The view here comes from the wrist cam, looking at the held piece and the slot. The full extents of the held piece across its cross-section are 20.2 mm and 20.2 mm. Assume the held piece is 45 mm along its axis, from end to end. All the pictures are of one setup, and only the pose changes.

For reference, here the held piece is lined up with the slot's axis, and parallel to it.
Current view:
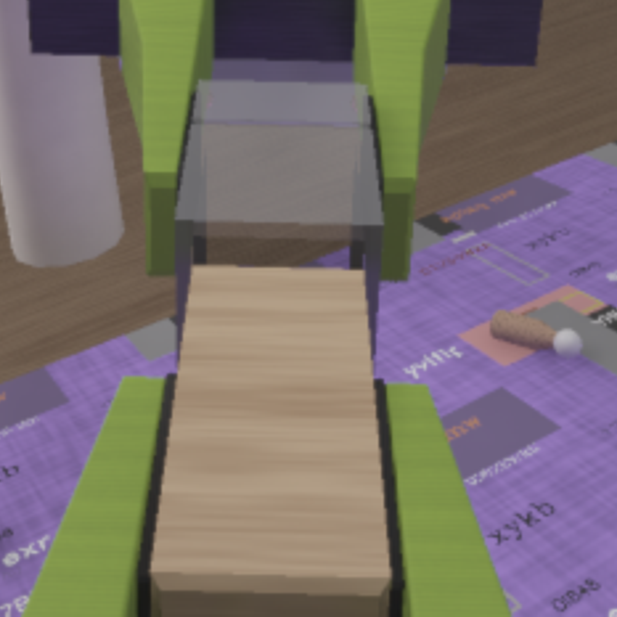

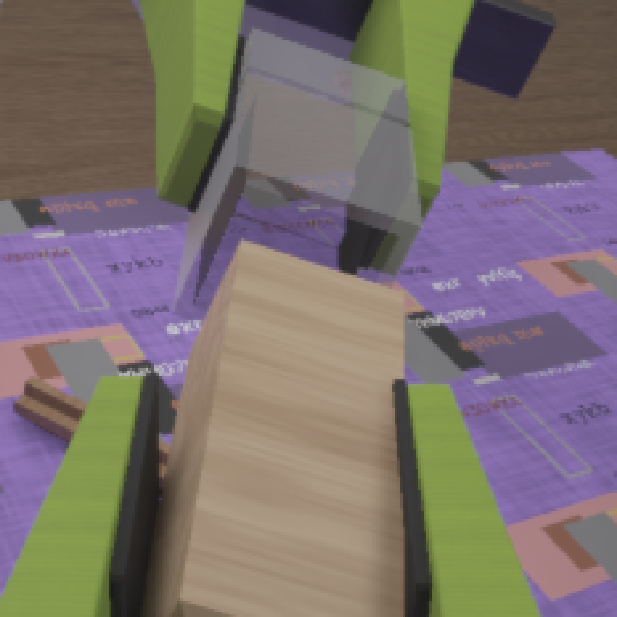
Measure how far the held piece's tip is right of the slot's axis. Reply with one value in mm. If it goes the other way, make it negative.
0.2
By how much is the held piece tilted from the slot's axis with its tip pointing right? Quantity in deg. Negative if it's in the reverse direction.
3
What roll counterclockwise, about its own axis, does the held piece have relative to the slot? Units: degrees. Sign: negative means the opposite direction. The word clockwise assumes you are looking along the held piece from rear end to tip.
0
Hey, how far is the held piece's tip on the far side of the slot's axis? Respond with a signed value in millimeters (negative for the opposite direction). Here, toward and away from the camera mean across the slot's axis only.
-2.1
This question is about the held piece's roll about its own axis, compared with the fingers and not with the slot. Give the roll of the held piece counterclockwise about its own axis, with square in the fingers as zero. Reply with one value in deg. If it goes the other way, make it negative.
-18
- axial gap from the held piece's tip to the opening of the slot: 11.1 mm

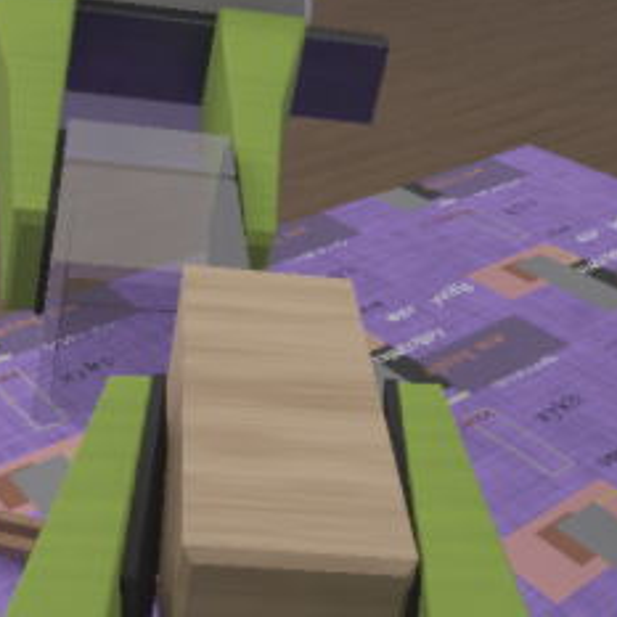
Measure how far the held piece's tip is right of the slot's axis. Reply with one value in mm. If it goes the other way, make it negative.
14.8
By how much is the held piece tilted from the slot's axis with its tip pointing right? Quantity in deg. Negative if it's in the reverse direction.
2
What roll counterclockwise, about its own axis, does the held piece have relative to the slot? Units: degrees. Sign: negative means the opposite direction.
1
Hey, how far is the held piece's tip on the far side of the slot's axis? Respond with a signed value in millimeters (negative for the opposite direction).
-7.6
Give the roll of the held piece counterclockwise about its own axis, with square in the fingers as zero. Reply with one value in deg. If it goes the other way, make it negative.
-7
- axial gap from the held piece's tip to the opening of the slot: 9.5 mm

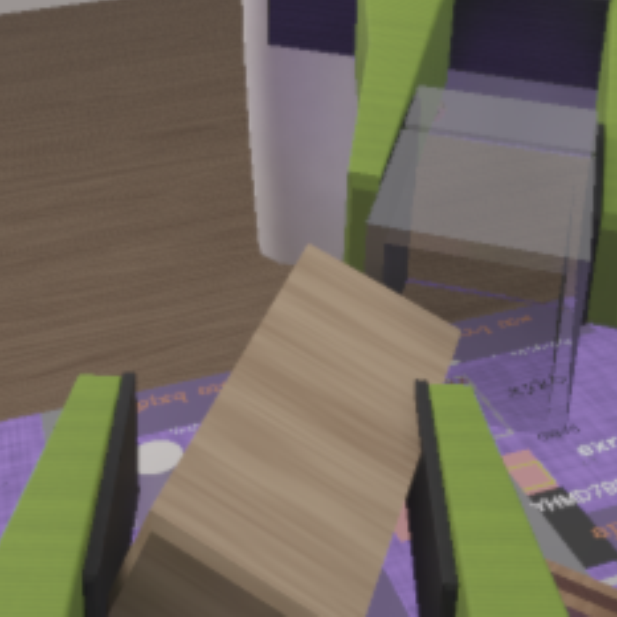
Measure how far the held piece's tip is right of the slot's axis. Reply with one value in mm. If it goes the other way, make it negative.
-12.7
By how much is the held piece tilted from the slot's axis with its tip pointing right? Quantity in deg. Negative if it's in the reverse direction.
4
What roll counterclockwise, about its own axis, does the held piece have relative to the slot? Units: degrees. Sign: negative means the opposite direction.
-21
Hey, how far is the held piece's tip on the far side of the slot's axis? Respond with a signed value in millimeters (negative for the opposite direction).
5.4
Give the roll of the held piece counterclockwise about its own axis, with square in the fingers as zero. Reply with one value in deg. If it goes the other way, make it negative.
-21
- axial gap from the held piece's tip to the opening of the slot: 1.0 mm

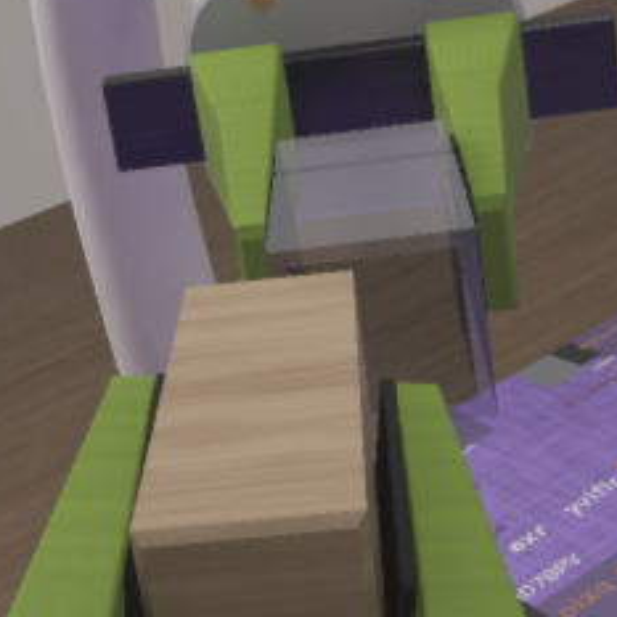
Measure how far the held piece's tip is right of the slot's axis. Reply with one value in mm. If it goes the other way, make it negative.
-12.7
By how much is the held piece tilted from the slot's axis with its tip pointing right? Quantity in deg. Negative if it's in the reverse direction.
0
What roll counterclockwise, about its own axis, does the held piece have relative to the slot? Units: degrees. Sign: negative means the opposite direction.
-1
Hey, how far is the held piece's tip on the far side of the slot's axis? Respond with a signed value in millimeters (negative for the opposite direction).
1.7
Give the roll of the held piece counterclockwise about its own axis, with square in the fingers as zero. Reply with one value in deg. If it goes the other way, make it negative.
9
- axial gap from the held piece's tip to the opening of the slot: 0.5 mm

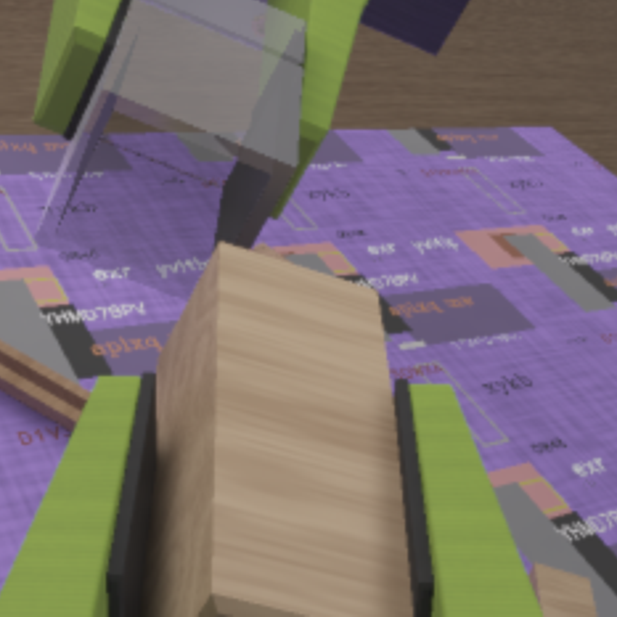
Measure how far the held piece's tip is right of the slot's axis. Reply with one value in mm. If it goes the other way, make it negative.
14.8
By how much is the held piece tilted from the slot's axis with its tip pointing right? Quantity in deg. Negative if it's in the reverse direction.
-5
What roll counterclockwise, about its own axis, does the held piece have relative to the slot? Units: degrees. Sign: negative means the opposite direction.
1
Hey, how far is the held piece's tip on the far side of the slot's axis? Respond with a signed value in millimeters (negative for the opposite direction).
8.0
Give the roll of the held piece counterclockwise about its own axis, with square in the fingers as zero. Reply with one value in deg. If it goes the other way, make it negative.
-22
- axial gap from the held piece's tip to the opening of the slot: 8.6 mm

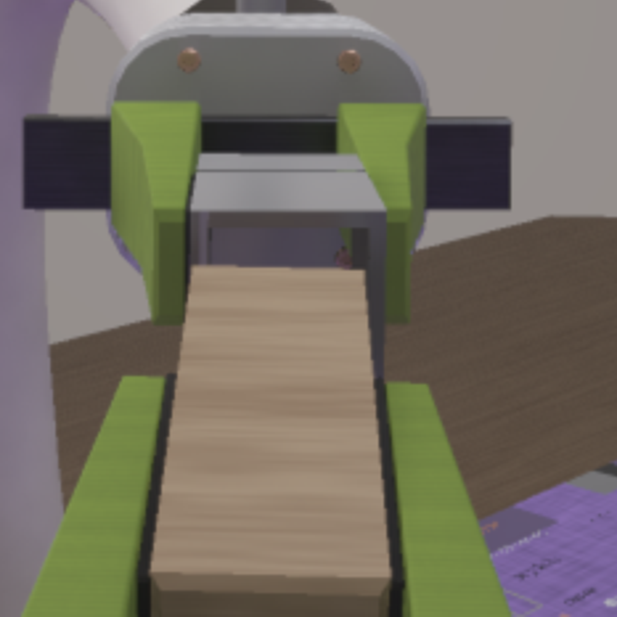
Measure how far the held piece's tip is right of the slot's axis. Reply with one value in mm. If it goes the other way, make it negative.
-1.8
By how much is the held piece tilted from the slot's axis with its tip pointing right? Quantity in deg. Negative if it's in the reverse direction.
5
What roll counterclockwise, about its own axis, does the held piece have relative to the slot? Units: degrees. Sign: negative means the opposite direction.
0
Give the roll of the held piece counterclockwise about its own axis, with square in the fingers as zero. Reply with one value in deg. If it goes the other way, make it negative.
0
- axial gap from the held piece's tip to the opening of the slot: 9.1 mm

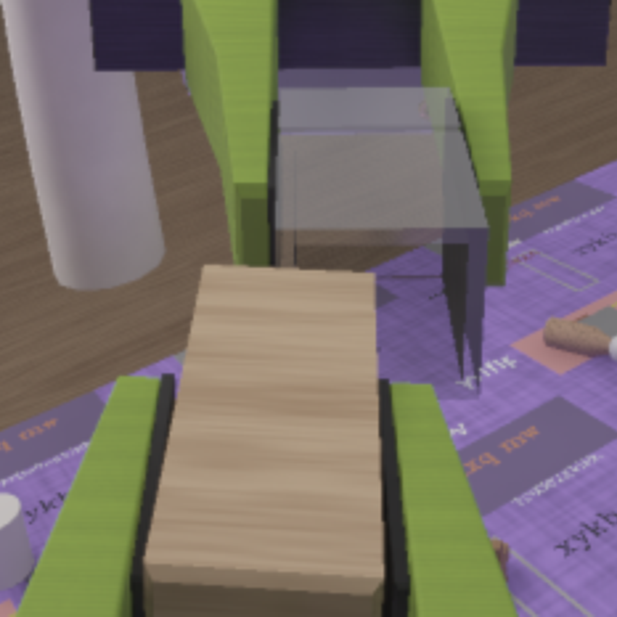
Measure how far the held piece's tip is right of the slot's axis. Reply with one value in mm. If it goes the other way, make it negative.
-11.6
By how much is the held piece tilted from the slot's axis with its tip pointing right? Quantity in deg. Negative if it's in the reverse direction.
2
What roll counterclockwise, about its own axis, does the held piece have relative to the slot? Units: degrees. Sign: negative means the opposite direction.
-2
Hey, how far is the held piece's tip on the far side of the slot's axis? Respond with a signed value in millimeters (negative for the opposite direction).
0.5
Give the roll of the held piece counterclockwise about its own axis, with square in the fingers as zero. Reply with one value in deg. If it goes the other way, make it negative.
0
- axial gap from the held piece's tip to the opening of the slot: 1.9 mm
